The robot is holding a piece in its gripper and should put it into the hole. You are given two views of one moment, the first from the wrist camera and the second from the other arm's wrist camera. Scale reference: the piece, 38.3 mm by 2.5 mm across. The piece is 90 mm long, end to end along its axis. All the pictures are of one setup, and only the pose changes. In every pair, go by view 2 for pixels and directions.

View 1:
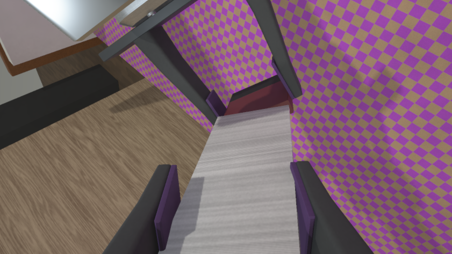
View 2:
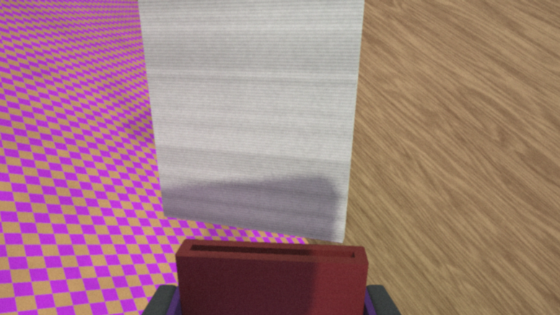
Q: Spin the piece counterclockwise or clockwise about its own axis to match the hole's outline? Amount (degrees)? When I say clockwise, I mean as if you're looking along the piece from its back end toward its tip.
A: Counterclockwise, 13 degrees
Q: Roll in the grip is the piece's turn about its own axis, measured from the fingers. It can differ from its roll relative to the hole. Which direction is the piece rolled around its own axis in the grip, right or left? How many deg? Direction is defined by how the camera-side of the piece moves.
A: Right, 13 degrees
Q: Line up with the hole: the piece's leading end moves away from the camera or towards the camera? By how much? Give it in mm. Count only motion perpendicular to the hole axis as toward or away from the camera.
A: Away, 8 mm
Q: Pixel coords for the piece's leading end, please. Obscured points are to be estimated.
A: (249, 226)
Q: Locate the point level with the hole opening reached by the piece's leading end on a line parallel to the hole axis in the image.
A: (250, 270)

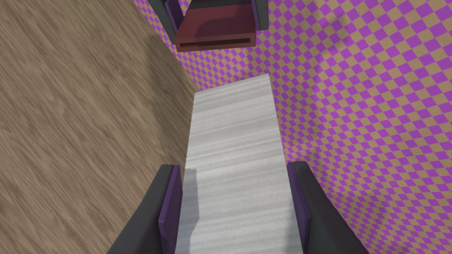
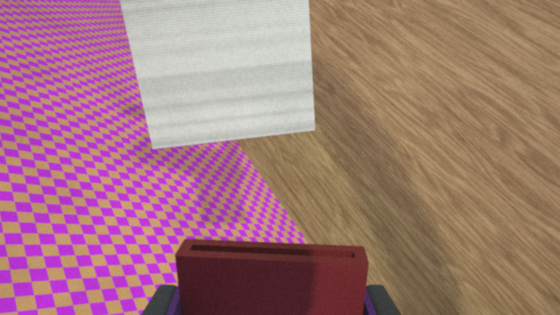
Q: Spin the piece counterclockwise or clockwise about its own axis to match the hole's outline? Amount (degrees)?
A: Clockwise, 10 degrees
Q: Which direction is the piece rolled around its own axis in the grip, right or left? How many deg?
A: Right, 17 degrees
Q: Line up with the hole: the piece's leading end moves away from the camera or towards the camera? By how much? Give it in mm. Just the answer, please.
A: Towards, 12 mm
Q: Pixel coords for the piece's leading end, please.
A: (234, 139)
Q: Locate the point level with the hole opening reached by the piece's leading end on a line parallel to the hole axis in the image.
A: (238, 228)

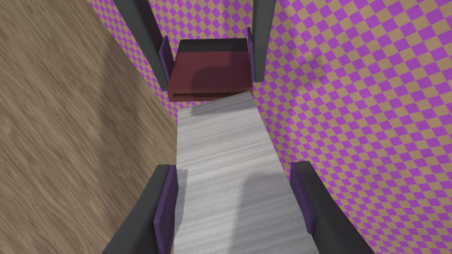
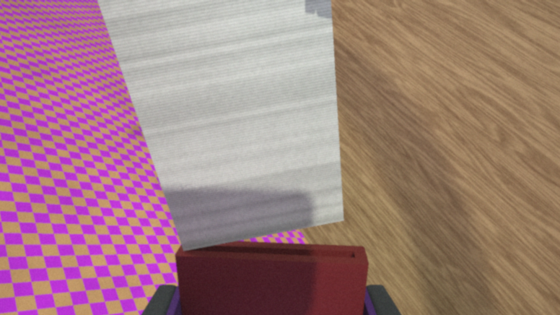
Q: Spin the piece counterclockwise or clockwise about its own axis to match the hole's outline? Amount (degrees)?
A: Clockwise, 11 degrees
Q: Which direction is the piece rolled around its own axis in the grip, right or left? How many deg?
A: Right, 12 degrees
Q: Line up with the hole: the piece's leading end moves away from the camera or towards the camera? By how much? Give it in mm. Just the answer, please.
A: Towards, 3 mm
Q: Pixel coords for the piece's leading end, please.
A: (263, 233)
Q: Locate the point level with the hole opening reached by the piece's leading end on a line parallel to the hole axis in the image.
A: (263, 245)

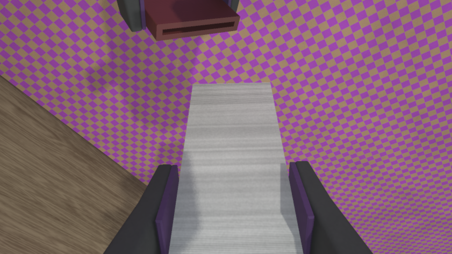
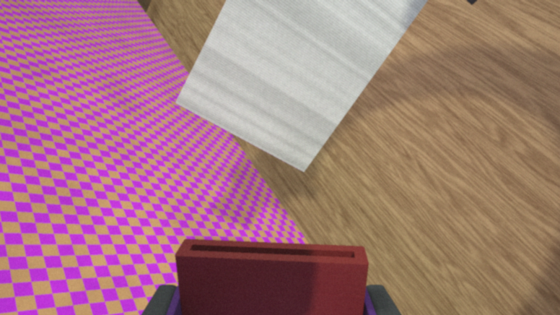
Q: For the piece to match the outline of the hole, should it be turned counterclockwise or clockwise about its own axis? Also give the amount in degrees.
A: Clockwise, 13 degrees
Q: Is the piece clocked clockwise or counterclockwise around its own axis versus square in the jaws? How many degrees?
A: 0 degrees
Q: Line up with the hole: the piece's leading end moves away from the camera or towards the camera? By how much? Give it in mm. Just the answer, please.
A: Towards, 22 mm
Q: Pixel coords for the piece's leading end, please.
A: (243, 138)
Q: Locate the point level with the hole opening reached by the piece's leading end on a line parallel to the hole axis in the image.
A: (245, 213)

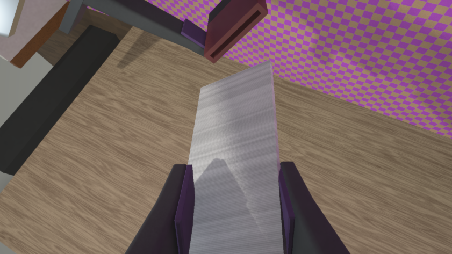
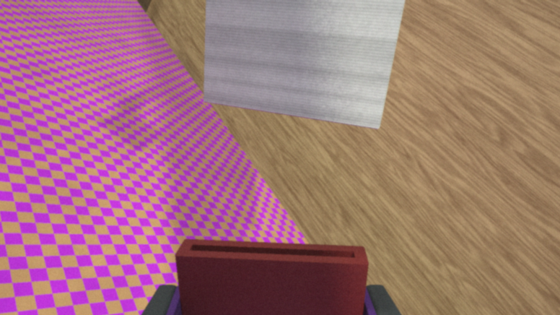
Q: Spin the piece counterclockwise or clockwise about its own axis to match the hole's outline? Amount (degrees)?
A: Counterclockwise, 17 degrees
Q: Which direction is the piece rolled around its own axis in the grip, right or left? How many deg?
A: Right, 30 degrees
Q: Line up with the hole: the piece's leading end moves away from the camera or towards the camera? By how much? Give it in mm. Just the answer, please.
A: Towards, 3 mm
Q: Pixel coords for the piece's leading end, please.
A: (286, 114)
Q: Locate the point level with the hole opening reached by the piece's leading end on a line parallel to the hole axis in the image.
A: (284, 245)

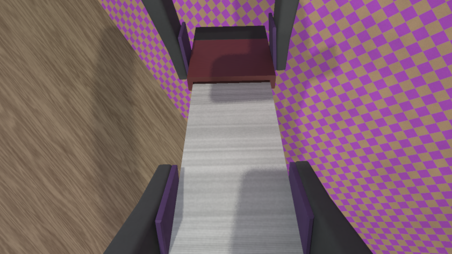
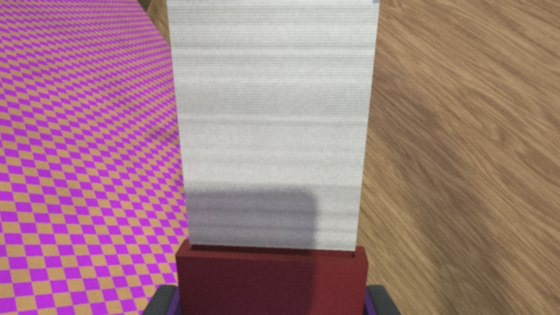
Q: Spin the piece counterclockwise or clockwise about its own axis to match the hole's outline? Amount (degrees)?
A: 0 degrees
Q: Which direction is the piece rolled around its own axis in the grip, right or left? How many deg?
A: 0 degrees
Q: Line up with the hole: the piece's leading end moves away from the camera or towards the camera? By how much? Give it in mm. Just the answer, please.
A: 0 mm
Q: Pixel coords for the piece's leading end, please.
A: (271, 245)
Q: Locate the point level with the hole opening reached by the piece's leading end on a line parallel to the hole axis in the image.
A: (271, 250)
